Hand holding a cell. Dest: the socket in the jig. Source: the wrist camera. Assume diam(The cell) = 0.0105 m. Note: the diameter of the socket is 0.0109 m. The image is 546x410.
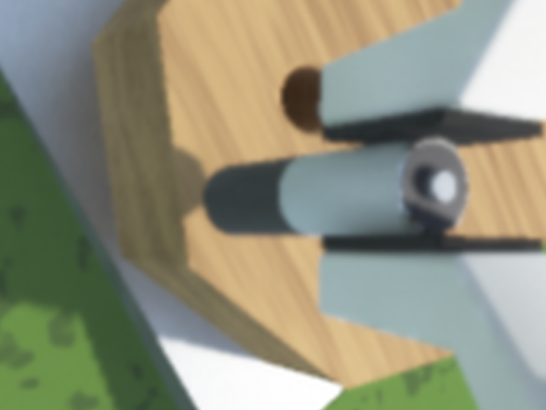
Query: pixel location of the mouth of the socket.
(310, 99)
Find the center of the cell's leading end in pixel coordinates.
(233, 200)
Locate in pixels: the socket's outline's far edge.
(337, 97)
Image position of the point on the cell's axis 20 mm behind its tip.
(309, 195)
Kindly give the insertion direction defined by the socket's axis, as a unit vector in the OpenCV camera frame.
[-0.59, -0.05, 0.80]
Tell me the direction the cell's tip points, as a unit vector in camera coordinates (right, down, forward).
[-0.59, -0.01, 0.80]
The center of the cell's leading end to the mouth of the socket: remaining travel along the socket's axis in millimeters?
4.5 mm
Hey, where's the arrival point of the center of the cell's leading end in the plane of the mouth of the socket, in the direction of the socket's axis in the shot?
(218, 200)
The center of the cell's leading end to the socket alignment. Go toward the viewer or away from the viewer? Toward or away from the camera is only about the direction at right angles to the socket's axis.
away
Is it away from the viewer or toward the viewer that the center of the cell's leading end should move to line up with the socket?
away
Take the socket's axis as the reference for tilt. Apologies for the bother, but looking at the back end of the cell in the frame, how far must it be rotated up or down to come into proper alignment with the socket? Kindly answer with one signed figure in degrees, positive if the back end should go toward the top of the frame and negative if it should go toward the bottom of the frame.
-2°
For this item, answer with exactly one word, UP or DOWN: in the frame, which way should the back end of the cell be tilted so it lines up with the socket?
DOWN
